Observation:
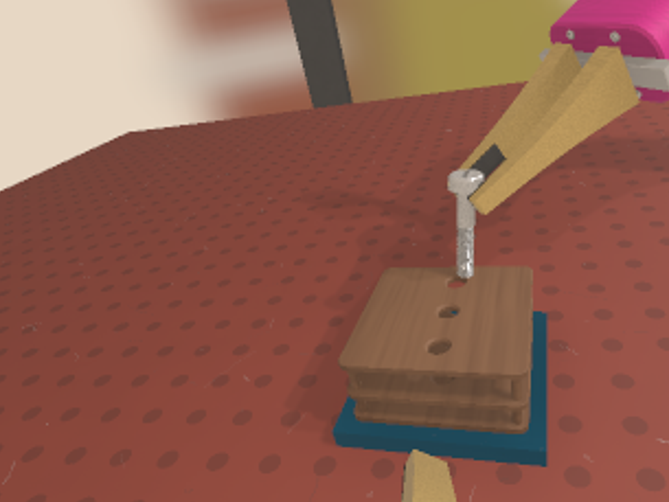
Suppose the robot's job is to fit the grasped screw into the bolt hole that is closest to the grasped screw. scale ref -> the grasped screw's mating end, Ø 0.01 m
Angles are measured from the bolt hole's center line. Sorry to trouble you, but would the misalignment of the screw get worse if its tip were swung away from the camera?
No
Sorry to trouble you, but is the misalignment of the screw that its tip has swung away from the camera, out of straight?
No
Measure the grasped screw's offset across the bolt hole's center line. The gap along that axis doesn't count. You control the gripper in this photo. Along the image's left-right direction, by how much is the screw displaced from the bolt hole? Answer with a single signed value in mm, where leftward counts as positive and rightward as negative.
-6.3 mm
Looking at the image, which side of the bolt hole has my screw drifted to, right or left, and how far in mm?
Right, 6.3 mm
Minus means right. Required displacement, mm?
6.3 mm
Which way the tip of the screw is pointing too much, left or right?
It points too much to the left.
